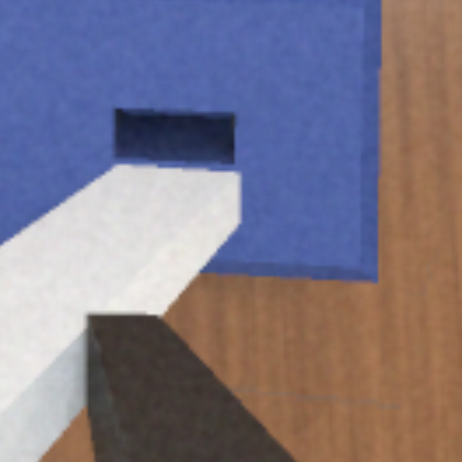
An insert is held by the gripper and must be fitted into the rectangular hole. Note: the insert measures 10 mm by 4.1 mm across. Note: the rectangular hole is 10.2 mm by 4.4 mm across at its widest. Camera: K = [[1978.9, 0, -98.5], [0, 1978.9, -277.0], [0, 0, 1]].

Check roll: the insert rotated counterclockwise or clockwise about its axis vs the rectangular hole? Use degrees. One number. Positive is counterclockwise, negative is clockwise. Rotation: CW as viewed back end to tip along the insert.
+0.6
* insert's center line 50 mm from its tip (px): (33, 322)
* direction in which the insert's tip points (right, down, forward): [0.30, 0.07, 0.95]
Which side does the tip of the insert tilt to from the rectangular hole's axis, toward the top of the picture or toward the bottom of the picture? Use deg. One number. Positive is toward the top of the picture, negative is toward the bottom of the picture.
-4.2
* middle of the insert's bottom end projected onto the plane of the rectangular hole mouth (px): (179, 179)
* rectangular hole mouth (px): (174, 135)
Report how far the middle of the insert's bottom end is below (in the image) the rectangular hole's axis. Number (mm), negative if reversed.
+4
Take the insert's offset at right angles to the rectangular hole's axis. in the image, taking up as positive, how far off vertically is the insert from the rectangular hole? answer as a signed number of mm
-4 mm
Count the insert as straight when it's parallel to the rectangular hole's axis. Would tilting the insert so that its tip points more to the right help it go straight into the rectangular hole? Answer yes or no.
no
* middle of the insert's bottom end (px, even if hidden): (179, 192)
